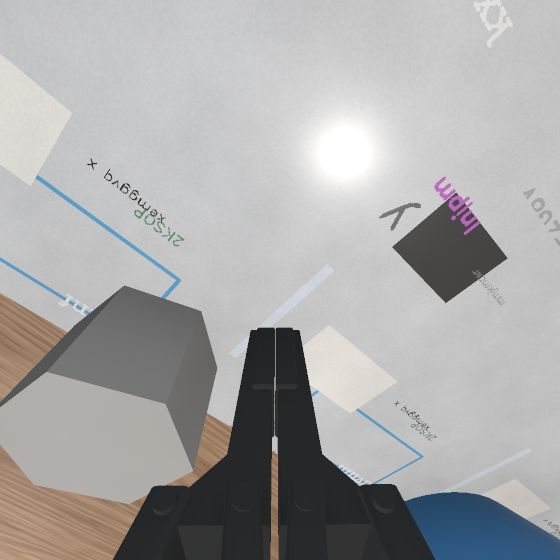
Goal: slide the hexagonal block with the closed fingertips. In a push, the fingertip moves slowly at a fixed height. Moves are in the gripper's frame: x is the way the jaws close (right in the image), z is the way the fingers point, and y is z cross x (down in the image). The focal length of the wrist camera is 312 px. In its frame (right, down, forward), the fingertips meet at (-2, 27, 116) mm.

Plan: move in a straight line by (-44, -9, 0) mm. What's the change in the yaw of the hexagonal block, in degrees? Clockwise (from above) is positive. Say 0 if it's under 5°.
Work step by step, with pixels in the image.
The push goes from (275, 351) to (151, 331).
In the image, it goes mostly left.
The center of mass is at (126, 388). Projected to the push's height, it's at (136, 369).
The push's line passes above the center of mass.
Pushing left, above the center of mass, turns it counterclockwise.
Answer: -24
